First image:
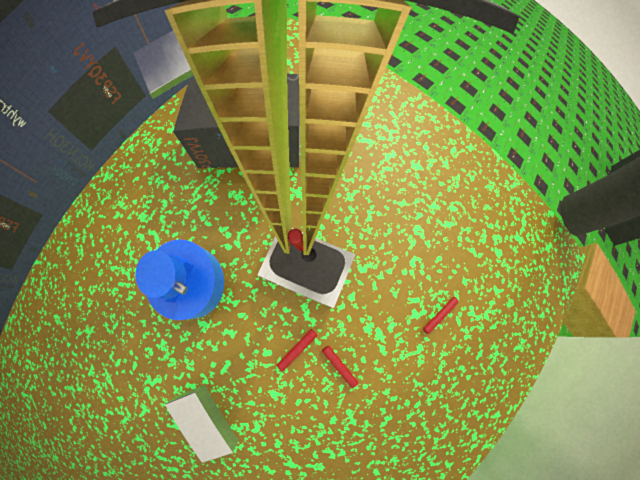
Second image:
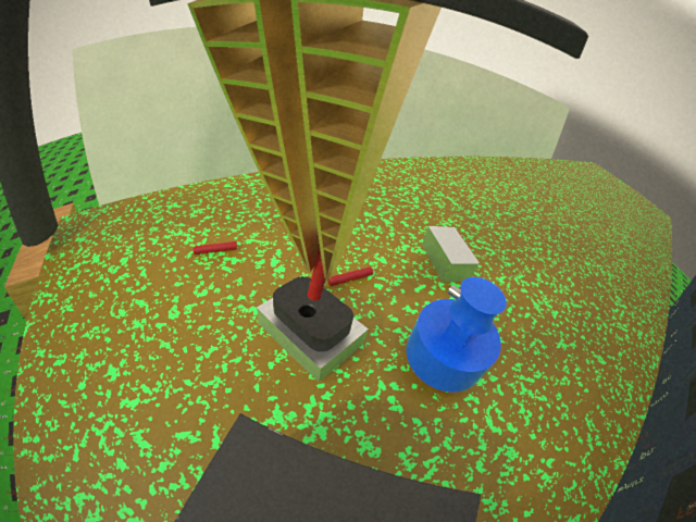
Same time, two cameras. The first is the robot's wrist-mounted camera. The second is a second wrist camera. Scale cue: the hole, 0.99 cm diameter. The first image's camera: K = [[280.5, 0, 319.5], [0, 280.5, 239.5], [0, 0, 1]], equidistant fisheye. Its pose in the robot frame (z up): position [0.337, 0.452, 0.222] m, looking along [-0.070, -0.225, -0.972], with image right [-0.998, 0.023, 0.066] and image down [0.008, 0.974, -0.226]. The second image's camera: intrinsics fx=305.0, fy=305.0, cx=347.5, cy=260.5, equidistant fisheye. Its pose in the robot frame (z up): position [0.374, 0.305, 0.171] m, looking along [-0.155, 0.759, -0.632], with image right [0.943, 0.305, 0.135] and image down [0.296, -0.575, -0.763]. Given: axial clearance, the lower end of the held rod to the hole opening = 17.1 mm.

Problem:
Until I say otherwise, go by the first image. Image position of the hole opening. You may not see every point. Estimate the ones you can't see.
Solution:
(308, 254)
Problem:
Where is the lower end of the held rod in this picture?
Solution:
(302, 245)
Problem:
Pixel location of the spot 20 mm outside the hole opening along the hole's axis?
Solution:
(309, 248)
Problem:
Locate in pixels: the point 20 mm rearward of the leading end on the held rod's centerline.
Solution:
(299, 240)
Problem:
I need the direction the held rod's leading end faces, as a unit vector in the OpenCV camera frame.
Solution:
[0.03, 0.14, 0.99]
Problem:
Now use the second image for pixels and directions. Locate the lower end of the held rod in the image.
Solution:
(313, 296)
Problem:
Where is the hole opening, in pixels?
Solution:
(307, 310)
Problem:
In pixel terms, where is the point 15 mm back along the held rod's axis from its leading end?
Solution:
(319, 276)
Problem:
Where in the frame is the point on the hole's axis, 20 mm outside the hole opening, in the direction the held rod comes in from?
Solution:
(308, 287)
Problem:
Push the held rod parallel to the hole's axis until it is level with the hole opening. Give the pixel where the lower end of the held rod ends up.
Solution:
(312, 316)
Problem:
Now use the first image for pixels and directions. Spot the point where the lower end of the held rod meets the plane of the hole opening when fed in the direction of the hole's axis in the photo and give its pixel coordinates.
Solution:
(302, 250)
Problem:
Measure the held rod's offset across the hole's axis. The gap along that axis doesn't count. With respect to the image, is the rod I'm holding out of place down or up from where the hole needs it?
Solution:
up
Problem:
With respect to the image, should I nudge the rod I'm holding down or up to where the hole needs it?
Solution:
down
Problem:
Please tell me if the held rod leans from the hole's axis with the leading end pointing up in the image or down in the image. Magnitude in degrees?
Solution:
up, 5°
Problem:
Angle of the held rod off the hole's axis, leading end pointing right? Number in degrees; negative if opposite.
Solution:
5
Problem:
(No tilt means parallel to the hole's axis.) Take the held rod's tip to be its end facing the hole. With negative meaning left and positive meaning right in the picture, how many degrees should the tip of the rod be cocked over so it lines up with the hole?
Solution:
-5°
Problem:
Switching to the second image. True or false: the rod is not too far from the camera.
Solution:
True
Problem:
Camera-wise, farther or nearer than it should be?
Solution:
Nearer
